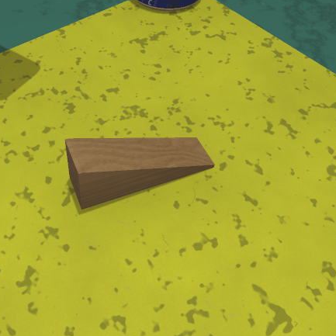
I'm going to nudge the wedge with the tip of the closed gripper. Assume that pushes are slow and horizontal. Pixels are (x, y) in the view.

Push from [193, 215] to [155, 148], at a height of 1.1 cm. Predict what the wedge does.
It slides, and turns counterclockwise by about 40° (seen from above).
